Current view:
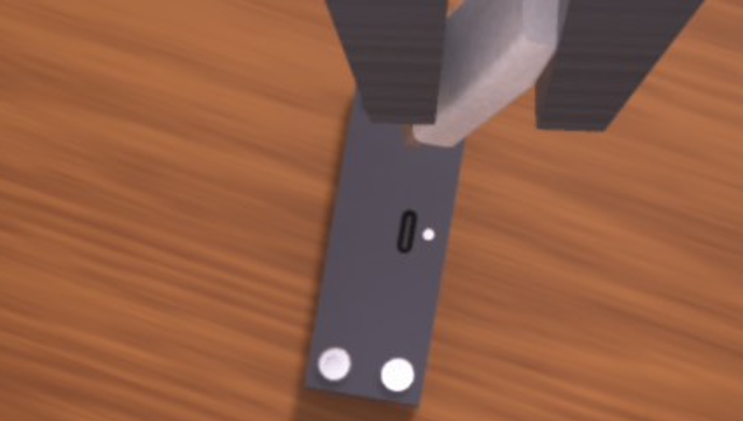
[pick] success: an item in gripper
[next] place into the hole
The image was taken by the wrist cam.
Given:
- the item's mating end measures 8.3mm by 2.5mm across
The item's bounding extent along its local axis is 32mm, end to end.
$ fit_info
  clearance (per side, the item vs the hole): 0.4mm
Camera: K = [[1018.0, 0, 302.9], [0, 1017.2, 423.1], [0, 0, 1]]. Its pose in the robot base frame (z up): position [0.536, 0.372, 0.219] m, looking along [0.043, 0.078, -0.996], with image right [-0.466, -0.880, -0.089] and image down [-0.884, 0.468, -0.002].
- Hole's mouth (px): (407, 231)
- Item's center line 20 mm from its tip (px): (485, 51)
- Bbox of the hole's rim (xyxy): [396, 209, 417, 253]
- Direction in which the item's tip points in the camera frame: [-0.30, 0.07, 0.95]

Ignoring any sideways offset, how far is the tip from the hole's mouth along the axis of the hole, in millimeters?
Hard to tell from nearly end-on: roughly 70 to 93 mm. A look from the side would settle it.
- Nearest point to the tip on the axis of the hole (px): (414, 113)
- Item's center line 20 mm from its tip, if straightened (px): (415, 62)
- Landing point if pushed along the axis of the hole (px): (405, 234)

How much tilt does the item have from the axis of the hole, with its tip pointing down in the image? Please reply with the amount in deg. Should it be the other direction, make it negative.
4

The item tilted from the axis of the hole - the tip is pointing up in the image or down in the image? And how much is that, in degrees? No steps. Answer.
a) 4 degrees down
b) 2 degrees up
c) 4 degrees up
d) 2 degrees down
a

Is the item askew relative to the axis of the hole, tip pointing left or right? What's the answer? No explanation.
Left

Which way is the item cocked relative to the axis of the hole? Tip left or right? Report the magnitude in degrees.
Left, 22 degrees

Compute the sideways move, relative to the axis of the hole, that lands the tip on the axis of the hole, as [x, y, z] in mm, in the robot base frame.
[0.4, -0.6, 0.0]

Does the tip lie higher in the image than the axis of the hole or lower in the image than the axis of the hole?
Lower

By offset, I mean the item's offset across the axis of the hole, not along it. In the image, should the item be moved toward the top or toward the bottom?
Top

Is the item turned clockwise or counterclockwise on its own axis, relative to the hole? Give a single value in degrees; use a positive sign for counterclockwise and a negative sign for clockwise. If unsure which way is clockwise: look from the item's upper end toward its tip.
6

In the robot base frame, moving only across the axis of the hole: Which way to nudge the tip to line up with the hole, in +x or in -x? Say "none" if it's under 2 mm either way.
none

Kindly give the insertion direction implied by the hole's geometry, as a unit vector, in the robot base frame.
[0.00, 0.00, -1.00]
